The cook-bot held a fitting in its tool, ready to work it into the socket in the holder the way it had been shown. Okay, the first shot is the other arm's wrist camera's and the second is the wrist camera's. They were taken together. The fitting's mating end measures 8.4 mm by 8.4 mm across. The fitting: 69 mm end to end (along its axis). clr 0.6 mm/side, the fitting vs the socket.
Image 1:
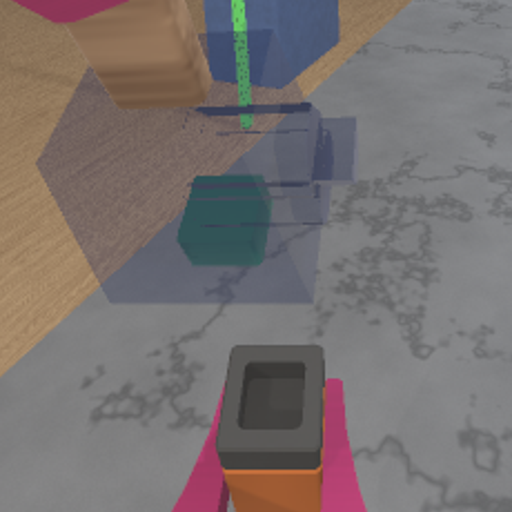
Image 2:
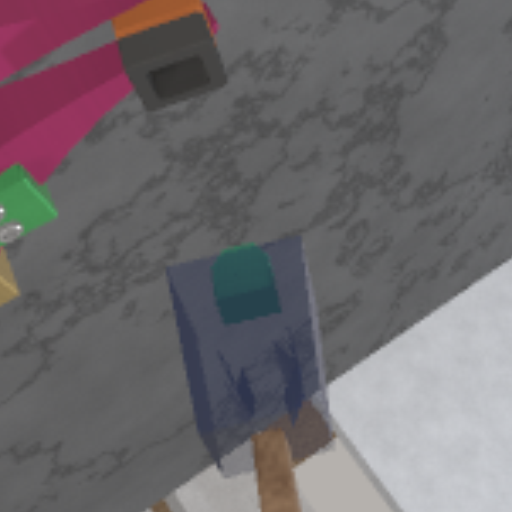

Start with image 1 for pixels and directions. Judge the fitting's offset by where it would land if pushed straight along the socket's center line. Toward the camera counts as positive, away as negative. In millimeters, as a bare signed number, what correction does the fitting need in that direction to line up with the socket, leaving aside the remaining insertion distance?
1.7

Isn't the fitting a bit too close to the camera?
No

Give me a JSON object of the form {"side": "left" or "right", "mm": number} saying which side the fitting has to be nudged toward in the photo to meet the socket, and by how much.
{"side": "right", "mm": 0.9}

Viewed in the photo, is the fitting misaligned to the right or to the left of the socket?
Left

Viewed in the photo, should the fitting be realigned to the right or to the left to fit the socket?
Right

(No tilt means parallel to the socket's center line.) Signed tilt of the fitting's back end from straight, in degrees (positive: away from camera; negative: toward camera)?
-4°

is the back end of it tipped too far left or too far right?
left

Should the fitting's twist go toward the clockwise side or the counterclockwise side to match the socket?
counterclockwise

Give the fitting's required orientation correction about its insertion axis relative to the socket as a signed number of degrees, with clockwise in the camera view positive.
-4°
